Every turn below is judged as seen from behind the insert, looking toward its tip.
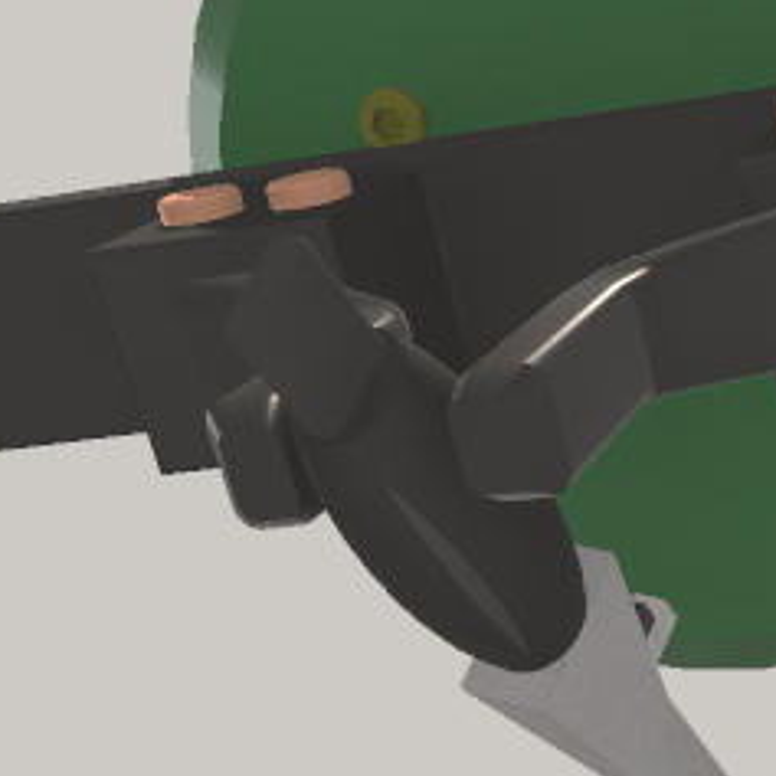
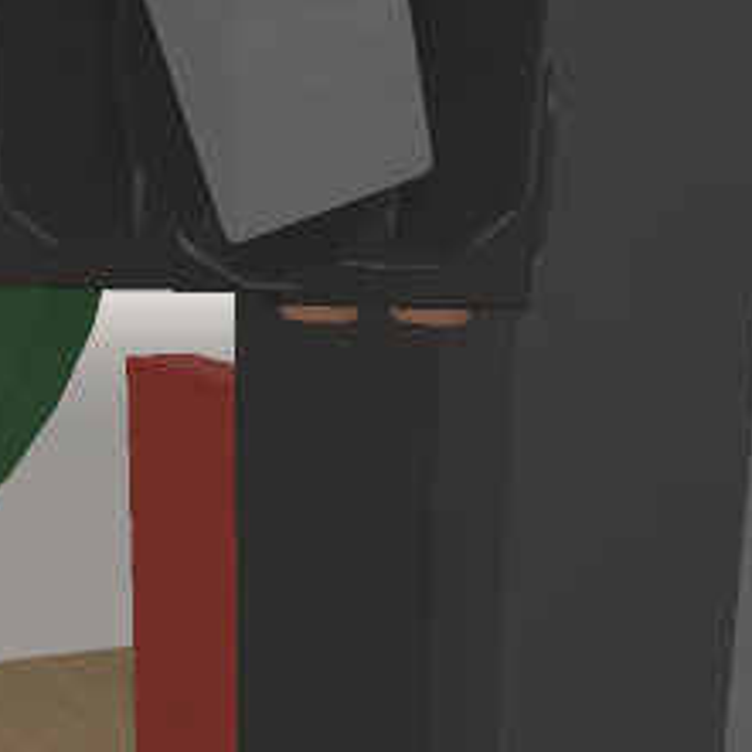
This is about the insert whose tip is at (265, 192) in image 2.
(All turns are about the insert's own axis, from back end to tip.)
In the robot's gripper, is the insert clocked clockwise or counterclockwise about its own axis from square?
counterclockwise

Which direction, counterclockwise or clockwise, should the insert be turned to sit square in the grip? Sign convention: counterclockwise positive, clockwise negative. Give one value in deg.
-19

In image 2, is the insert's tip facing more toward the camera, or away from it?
away
